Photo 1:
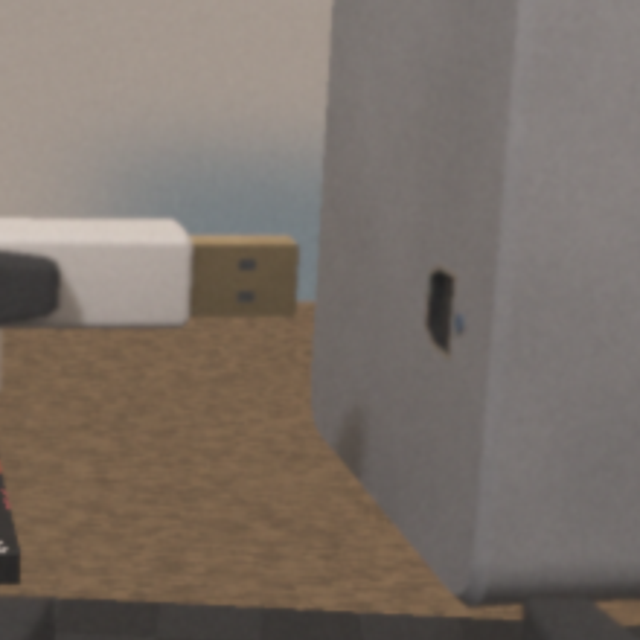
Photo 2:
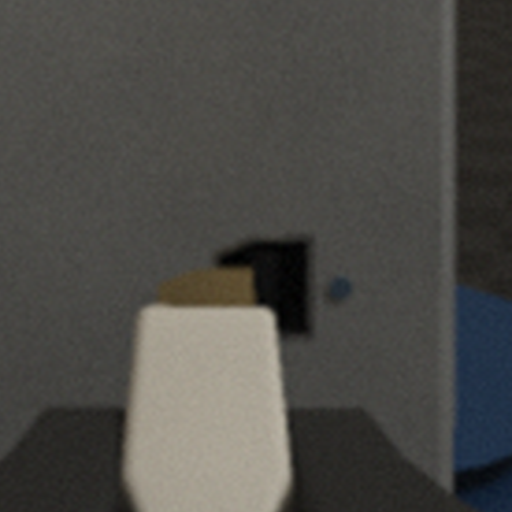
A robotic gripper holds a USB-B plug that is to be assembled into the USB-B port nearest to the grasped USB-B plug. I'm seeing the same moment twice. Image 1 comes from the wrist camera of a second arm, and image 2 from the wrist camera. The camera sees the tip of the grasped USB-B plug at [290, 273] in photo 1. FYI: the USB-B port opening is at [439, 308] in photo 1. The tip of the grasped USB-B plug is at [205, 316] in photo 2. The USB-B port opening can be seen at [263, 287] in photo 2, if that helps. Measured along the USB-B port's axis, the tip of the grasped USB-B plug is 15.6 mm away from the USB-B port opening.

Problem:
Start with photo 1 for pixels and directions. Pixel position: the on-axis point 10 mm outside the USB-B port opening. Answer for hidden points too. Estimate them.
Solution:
[351, 308]
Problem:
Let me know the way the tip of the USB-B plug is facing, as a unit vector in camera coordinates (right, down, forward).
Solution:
[0.98, 0.00, 0.21]
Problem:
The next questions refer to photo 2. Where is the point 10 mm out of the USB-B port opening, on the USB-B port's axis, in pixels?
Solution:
[267, 325]
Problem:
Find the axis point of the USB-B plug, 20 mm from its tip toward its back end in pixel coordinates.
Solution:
[205, 411]
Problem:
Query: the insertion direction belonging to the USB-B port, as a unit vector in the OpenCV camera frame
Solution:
[0.03, -0.16, 0.99]
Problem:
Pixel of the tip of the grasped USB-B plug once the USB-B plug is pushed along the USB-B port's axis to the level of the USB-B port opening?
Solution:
[205, 258]
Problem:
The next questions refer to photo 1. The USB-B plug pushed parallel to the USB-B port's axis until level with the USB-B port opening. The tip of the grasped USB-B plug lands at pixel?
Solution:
[426, 273]
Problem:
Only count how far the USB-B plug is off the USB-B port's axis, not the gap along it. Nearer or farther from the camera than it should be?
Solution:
farther
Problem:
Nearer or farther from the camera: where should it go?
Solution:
nearer
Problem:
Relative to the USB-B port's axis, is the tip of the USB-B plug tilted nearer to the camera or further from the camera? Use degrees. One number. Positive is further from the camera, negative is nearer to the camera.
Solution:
0
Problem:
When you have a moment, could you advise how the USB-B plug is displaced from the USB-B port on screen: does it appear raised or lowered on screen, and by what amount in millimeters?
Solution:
Raised, 3.8 mm
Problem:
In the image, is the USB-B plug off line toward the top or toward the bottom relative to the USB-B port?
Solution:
Toward the top
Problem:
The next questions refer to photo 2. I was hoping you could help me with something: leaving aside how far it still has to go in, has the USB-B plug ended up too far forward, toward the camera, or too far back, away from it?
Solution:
forward
